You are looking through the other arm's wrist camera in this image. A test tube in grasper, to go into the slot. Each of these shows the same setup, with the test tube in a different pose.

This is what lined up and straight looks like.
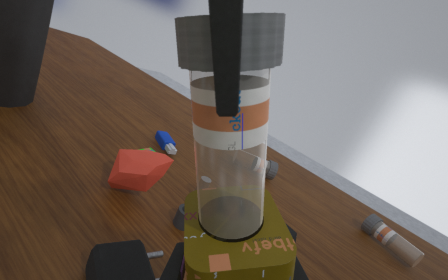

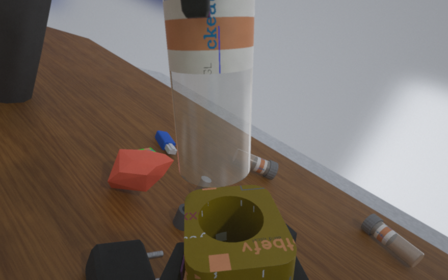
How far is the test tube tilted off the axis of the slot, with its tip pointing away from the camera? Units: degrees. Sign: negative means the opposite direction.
0
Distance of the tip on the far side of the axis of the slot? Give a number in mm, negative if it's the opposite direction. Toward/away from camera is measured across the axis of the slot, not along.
-2
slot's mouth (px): x=230, y=216
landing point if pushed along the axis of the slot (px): x=216, y=219

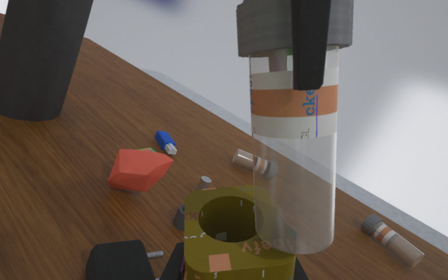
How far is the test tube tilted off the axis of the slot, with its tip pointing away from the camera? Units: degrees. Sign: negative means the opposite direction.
-10
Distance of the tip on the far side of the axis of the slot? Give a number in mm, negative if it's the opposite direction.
-8
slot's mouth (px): x=230, y=216
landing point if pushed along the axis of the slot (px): x=291, y=240

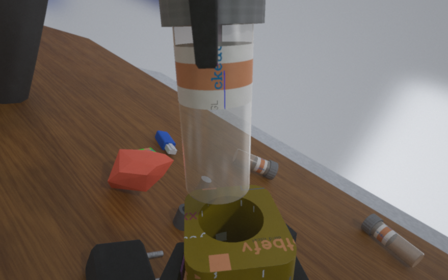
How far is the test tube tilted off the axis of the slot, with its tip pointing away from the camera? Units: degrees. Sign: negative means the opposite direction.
0
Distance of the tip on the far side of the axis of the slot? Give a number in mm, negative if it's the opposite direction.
4
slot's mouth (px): x=230, y=216
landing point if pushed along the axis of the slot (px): x=218, y=208
